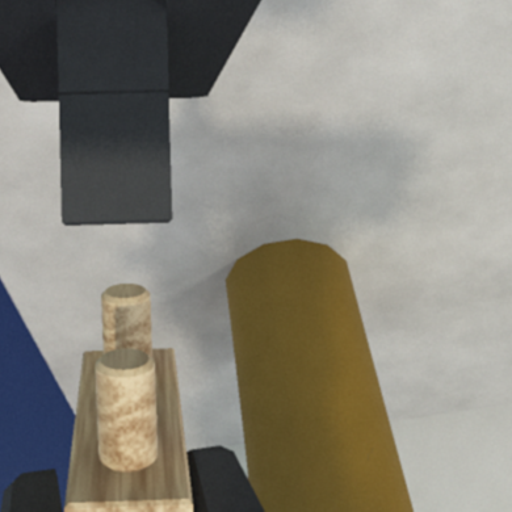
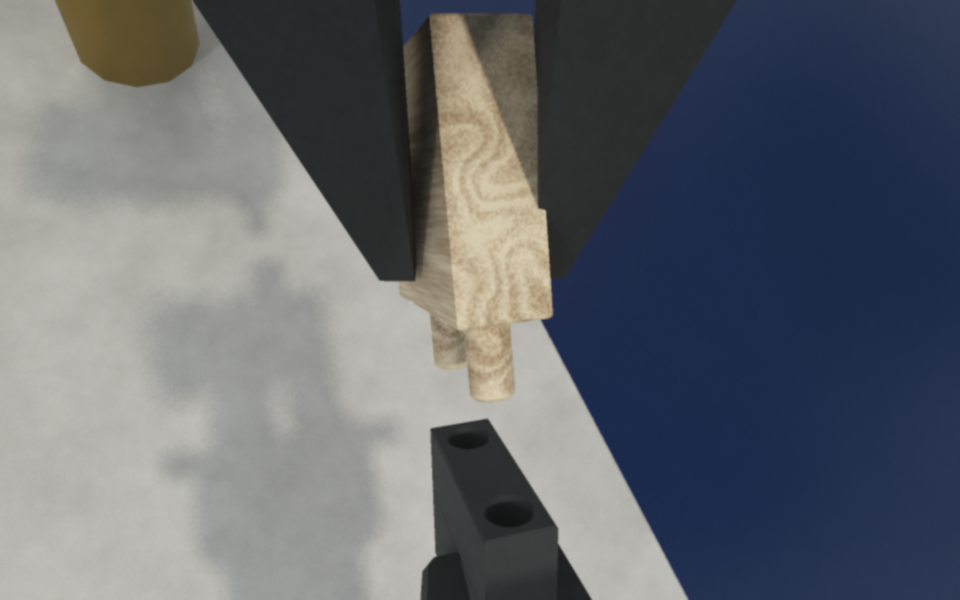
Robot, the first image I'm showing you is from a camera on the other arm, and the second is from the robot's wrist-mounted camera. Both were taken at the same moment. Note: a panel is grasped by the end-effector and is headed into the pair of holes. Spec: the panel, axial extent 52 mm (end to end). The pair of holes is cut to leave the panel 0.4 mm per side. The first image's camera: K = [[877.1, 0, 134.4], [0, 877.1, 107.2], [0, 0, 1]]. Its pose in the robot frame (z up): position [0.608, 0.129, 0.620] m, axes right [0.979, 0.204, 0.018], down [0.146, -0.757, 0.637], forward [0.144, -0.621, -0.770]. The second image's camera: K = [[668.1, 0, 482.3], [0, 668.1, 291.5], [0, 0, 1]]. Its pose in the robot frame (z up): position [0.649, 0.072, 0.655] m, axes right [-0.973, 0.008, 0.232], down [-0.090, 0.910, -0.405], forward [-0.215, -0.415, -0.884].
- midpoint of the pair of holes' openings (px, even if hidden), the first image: (116, 213)
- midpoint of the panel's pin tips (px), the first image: (125, 321)
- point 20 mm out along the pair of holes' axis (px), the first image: (121, 383)
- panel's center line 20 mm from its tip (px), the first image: (130, 469)
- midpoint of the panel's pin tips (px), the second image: (471, 379)
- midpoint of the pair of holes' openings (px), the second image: (486, 470)
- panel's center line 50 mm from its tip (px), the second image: (443, 61)
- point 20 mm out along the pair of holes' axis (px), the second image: (485, 358)
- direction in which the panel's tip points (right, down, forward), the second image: [0.08, 0.99, 0.15]
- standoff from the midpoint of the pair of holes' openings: 14 mm
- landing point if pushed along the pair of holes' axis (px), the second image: (472, 453)
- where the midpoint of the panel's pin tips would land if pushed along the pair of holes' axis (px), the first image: (122, 209)
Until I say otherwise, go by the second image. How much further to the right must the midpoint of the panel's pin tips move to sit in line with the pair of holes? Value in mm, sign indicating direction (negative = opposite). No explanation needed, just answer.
+2
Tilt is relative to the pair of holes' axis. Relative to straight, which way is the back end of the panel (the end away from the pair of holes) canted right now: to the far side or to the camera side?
Far side
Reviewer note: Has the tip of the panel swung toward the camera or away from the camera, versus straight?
The tip has swung 11° toward the camera.
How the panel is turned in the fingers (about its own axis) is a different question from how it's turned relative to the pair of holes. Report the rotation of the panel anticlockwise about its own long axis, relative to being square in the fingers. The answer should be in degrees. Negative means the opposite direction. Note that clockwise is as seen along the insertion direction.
+17
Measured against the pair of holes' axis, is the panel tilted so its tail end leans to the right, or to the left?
left
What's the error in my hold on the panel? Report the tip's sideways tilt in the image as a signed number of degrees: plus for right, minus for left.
4°
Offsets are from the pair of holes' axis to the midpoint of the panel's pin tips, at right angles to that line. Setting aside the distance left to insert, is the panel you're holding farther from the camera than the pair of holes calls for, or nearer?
Farther
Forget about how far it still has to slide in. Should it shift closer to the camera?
Yes
